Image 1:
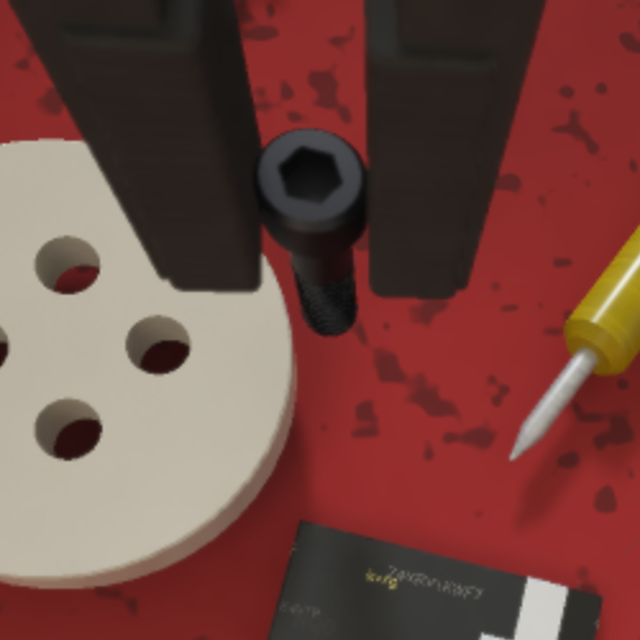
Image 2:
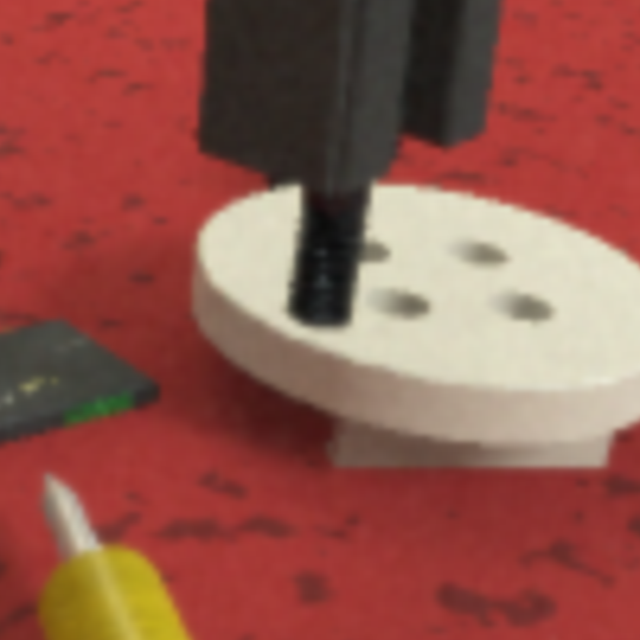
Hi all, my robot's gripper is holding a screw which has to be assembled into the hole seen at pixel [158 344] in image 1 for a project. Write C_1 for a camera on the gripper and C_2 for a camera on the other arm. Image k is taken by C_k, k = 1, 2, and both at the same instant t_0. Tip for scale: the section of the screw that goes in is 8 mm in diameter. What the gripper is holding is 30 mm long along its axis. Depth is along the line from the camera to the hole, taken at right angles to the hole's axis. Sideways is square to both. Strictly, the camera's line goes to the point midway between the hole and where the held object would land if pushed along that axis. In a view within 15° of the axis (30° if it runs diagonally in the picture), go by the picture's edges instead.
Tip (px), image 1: [330, 312]
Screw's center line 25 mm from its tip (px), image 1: [314, 202]
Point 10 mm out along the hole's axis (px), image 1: [139, 310]
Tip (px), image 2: [318, 317]
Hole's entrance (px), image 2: [396, 303]
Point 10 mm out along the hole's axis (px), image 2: [408, 229]
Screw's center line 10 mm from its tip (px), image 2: [330, 235]
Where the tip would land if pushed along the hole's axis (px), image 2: [310, 367]
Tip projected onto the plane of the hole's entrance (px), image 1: [332, 333]
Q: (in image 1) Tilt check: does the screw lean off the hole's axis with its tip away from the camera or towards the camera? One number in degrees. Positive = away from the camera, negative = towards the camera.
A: 0
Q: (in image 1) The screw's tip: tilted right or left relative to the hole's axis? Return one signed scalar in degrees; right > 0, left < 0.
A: 1
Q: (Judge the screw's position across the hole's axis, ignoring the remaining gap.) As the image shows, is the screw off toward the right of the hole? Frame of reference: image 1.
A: Yes
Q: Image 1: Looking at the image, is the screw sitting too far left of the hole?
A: No
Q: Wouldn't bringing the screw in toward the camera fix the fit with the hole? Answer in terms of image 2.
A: No
